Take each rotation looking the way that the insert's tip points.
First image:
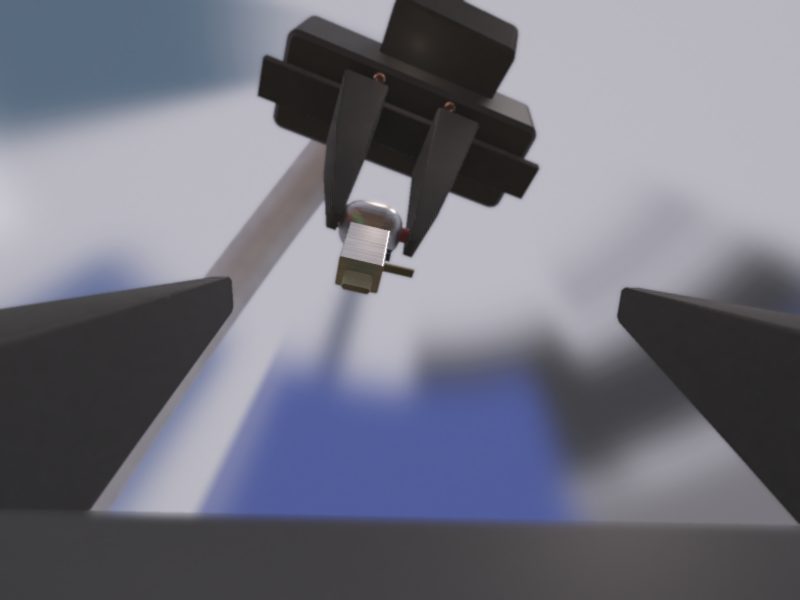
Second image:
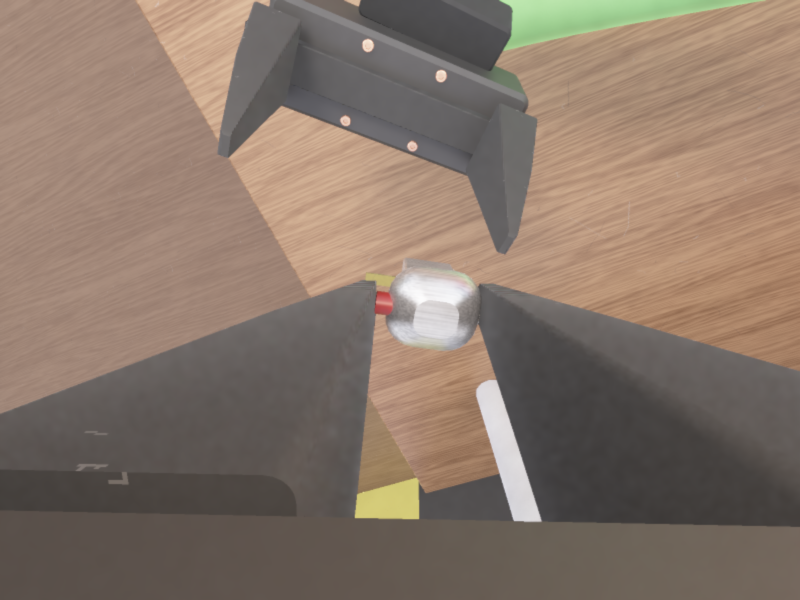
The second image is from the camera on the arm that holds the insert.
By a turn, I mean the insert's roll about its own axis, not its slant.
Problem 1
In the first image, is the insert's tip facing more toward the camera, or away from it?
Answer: toward

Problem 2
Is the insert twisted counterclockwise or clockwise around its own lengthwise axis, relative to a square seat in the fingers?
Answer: clockwise
